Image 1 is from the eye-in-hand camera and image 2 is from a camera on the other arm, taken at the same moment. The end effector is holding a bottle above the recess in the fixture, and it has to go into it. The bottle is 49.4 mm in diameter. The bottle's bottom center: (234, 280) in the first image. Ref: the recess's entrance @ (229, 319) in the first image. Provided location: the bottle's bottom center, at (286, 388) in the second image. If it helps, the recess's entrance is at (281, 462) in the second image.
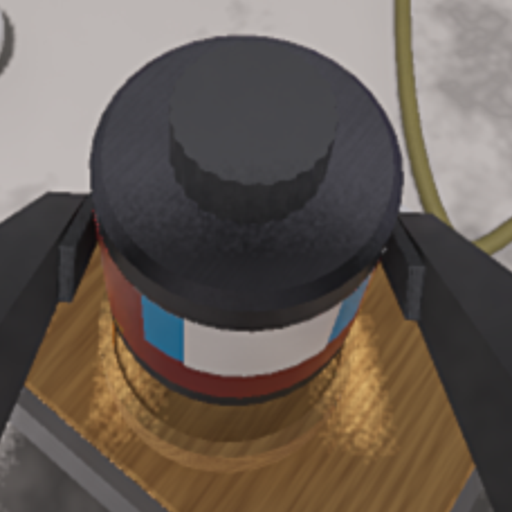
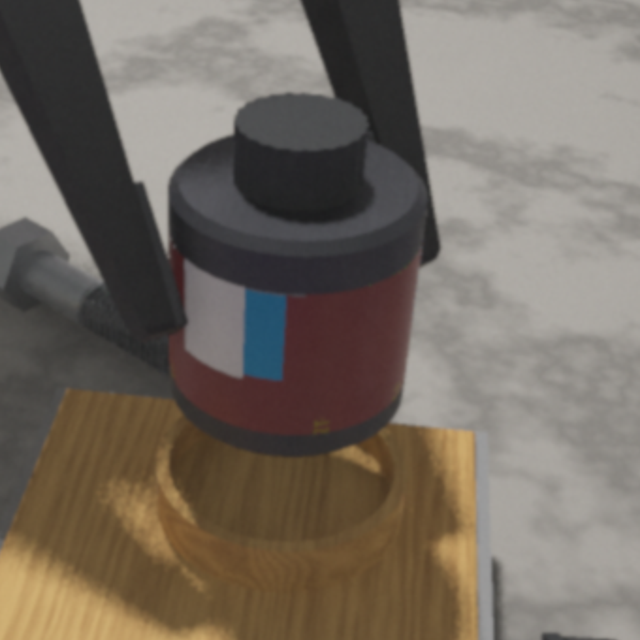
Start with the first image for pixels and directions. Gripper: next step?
It's lined up and straight, so push it straight in.
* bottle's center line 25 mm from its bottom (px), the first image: (240, 223)
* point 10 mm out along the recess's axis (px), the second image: (284, 428)
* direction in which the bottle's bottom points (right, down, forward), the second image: [-0.02, 0.79, 0.62]
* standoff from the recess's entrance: 2.07 cm
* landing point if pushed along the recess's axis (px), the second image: (281, 462)
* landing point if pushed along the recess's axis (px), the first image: (229, 319)
